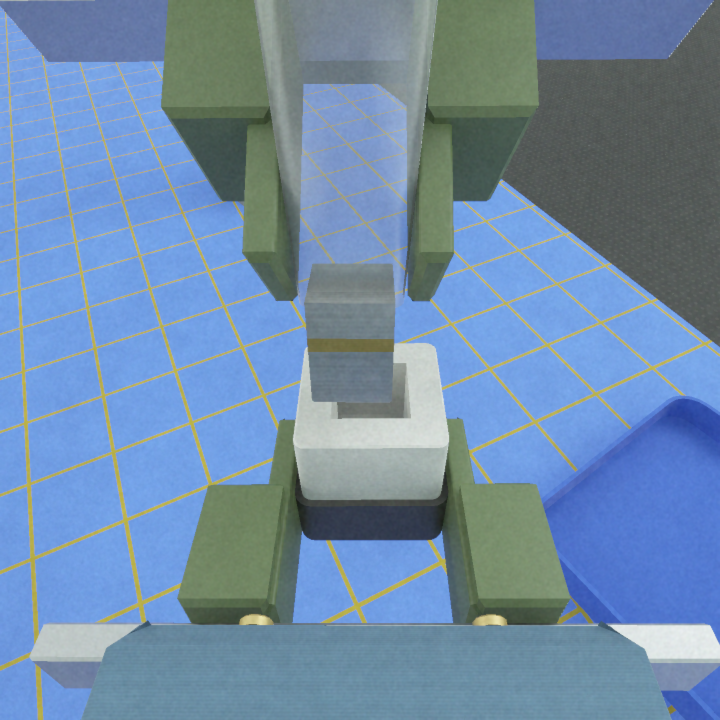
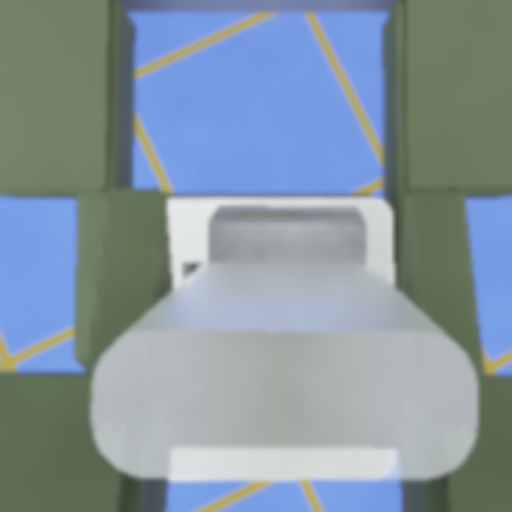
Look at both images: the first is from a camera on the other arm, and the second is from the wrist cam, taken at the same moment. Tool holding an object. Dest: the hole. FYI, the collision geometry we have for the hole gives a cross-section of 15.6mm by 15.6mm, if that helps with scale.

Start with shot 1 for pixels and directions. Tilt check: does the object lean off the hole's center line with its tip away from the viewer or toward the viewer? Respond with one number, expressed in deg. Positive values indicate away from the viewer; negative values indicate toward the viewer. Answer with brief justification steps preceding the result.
If it were straight, the object would be seen about 45° from end-on
It's seen about 52° from end-on
Its rear end leans 52 - 45 = 7° away from the viewer, so its tip points toward the viewer
So: -7

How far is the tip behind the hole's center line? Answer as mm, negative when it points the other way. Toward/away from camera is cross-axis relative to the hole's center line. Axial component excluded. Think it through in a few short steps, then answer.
Tip at (353, 378), hole at (370, 389)
Gap along the axis ≈ 9.6 mm
Pushed straight in, it lands at (354, 413)
Its miss has a component of 23.9 px toward the viewer
Scale that way ≈ 3.71 px/mm
Offset = 23.9 / 3.71 = 6.4 mm
So: -6.4

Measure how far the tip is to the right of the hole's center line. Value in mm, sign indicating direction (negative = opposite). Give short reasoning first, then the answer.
Tip at (353, 378), hole at (370, 389)
Gap along the axis ≈ 9.6 mm
Pushed straight in, it lands at (354, 413)
Its miss has a component of 16.6 px to the left
Scale that way ≈ 5.01 px/mm
Offset = 16.6 / 5.01 = 3.3 mm
So: -3.3

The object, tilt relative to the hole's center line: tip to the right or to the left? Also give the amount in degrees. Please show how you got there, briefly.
Tip at (353, 378)
50 mm back along its center line: (347, 63)
If it were straight, that would be at (340, 73)
The difference has a component of 6.3 px to the right
At about 8.31 px/mm, that's 6.3 / 8.31 = 0.8 mm
Its rear end leans asin(0.8 / 50) = 1° that way, so its tip points to the left
So: Left, 1°
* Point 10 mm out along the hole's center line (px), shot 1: (370, 353)
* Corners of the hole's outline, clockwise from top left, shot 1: (334, 363), (406, 362), (411, 418), (330, 418)
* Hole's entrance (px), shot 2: (255, 337)
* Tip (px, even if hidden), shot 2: (286, 274)
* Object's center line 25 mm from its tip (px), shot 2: (286, 310)
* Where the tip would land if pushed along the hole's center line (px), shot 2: (285, 274)
